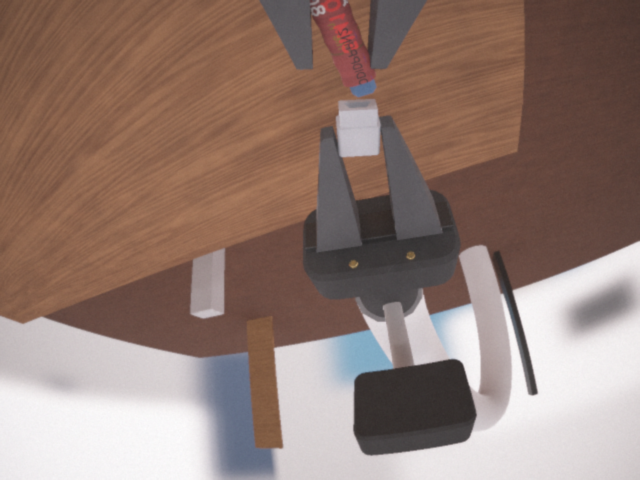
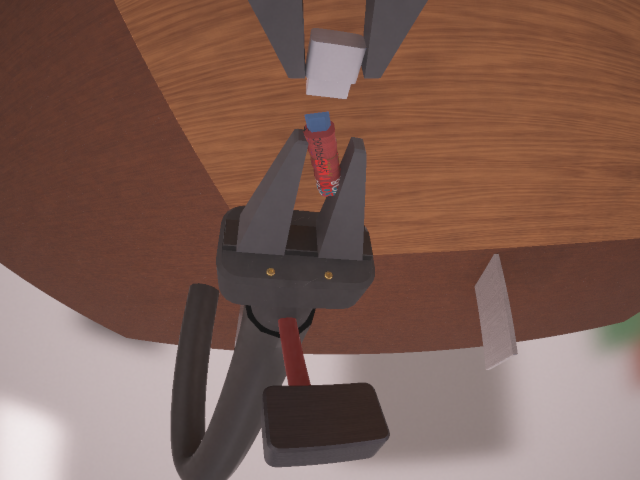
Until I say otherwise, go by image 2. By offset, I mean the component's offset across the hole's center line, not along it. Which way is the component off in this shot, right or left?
It's off to the left.
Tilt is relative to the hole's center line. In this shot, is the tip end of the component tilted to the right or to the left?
It's tilted to the left.
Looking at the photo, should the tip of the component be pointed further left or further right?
It should be pointed further right.
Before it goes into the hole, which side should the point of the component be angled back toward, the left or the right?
It should be angled back toward the right.
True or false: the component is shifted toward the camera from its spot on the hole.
True
